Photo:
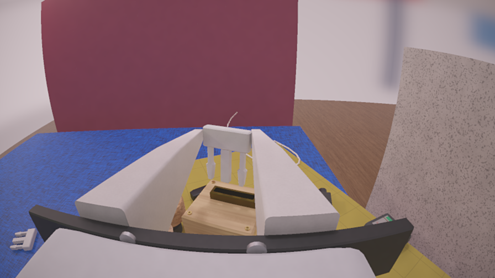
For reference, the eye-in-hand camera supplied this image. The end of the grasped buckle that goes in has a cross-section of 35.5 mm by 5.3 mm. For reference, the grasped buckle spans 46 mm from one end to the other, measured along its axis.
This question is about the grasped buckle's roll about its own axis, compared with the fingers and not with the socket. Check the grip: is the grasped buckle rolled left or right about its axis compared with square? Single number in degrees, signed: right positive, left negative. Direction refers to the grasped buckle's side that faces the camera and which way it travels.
-20.6
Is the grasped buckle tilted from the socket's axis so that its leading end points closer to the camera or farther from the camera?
closer
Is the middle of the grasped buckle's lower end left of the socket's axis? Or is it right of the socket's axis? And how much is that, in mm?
left, 6.2 mm
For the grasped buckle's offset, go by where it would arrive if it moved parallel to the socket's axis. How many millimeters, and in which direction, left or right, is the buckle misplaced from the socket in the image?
6.2 mm, left
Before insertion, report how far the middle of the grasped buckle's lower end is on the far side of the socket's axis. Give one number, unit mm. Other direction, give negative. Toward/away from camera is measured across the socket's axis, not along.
2.9
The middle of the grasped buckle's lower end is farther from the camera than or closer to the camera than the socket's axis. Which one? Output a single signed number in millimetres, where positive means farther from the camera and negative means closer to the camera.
2.9
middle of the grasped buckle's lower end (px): (226, 181)
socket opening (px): (233, 193)
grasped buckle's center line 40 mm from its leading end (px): (226, 135)
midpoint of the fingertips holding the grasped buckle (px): (227, 133)
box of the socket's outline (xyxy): [213, 187, 255, 199]
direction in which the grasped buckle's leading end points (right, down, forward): [-0.05, 0.95, 0.30]
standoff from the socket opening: 11.1 mm
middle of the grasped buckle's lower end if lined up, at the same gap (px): (233, 183)
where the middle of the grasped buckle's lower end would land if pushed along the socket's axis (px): (226, 191)
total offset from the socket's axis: 6.8 mm
